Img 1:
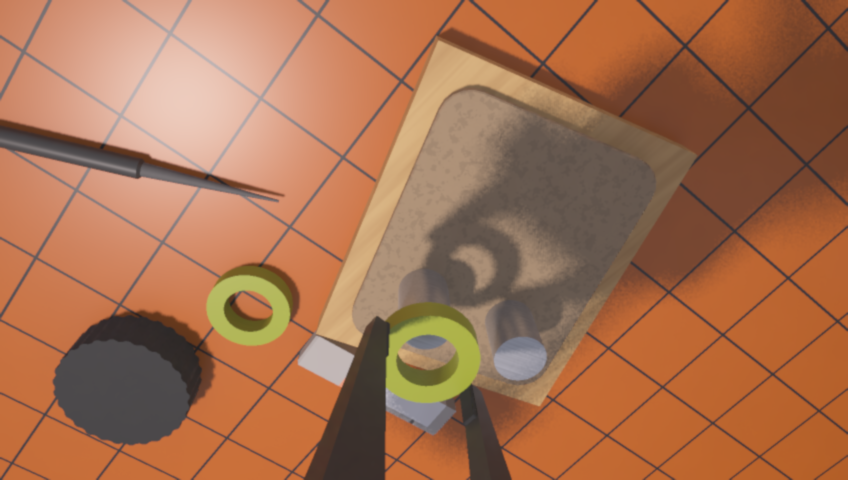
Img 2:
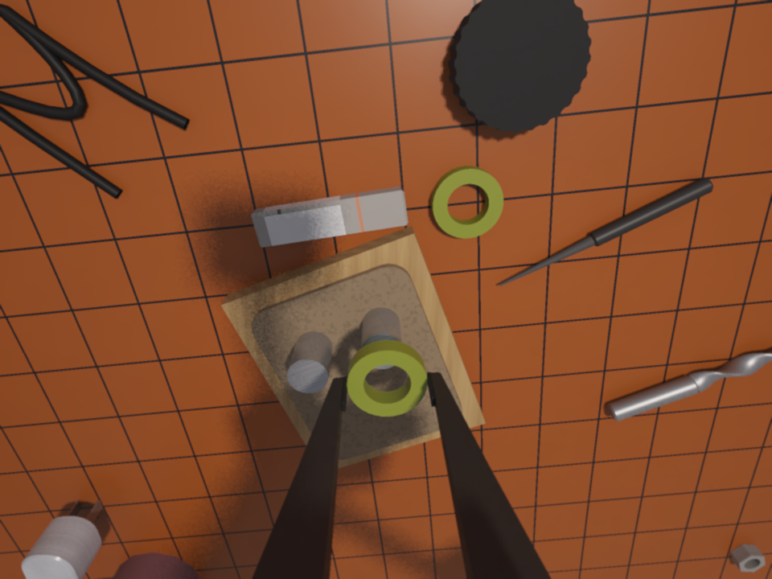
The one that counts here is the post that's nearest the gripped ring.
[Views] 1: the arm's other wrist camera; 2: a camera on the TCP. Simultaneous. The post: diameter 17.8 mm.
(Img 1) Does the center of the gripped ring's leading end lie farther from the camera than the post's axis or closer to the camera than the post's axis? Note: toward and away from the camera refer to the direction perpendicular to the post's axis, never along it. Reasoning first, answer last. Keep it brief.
Img 1: leading end at (426, 345), post at (426, 326)
Img 2: leading end at (386, 372), post at (381, 351)
Let g be the gap along the axis, d the offset away from img 1's camera, and s the offset to the right in img 1
s ≈ -0.3 mm
In img 1 it looks 5.6 mm out along the axis: 0.55 g + 0.84 d = 5.6
In img 2 it looks 8.4 mm out along the axis: 0.54 g - 0.57 d + 0.61 s = 8.4
Solving: g = 13.6 mm, d = -2.2 mm
=> Closer
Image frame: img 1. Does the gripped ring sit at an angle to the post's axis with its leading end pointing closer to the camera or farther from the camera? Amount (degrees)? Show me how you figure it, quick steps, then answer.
If it were straight, the gripped ring would be seen about 35° from end-on
It's seen about 35° from end-on
Its rear end leans 35 - 35 = 0°
=> 0 degrees
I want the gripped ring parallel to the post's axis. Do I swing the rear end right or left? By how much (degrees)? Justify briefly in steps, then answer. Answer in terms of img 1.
Leading end at (426, 345)
10 mm back along its center line: (427, 365)
If it were straight, that would be at (428, 365)
The difference has a component of 0.3 px left
At about 3.47 px/mm, that's 0.3 / 3.47 = 0.1 mm
Its rear end leans asin(0.1 / 10) = 1° that way, so its leading end points right
=> 1 degree right
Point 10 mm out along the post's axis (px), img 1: (427, 344)
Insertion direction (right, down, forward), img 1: [-0.04, -0.42, 0.90]
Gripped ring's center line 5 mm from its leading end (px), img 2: (387, 380)
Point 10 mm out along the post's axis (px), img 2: (382, 365)
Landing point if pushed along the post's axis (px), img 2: (386, 354)
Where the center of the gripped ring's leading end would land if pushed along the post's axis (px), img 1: (424, 321)
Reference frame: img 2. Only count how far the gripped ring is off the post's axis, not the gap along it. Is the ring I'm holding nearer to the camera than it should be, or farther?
It's farther than it should be.
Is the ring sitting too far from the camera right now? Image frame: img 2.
Yes
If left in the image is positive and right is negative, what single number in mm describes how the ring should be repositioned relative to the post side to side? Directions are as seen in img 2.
+1.8 mm
